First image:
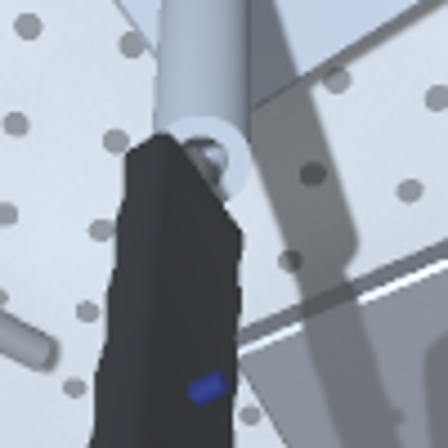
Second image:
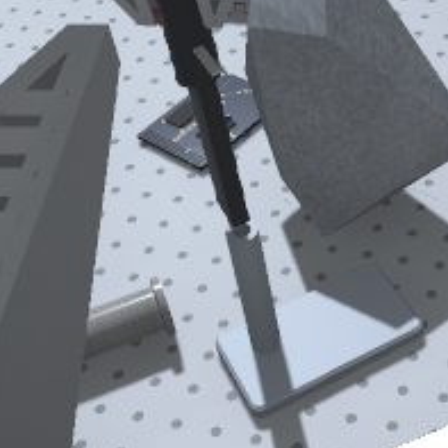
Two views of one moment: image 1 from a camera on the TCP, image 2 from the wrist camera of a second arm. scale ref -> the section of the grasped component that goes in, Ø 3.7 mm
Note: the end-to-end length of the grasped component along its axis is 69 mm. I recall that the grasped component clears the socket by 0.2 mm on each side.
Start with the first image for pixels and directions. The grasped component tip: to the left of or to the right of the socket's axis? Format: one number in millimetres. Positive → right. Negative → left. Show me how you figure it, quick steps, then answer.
Leading end at (187, 168), socket at (200, 163)
Gap along the axis ≈ 1.6 mm
Pushed straight in, it lands at (188, 157)
Its miss has a component of 12.7 px left
Scale that way ≈ 13.13 px/mm
Offset = 12.7 / 13.13 = 1.0 mm
So: -1.0
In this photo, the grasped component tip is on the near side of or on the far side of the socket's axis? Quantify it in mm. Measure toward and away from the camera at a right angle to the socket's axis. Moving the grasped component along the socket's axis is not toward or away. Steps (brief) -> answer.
The first image: leading end at (187, 168), socket at (200, 163)
The second image: leading end at (236, 224), socket at (241, 230)
Let g be the gap along the axis, d the offset away from the first image's camera, and s the offset to the right in the first image
s ≈ -1.0 mm
In the first image it looks 0.4 mm out along the axis: 0.49 g + 0.87 d + 0.01 s = 0.4
In the second image it looks 1.6 mm out along the axis: 0.71 g - 0.66 d - 0.25 s = 1.6
Solving: g = 1.5 mm, d = -0.4 mm
So: 0.4 mm to the near side
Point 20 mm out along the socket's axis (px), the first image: (196, 312)
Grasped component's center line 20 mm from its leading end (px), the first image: (175, 320)
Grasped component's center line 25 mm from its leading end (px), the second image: (216, 143)
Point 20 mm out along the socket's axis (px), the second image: (227, 166)
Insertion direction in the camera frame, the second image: [0.07, 0.78, 0.62]
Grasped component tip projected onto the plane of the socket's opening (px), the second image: (237, 228)
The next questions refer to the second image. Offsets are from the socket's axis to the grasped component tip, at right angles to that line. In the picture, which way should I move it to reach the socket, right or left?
right
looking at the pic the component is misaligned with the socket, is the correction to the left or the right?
to the right
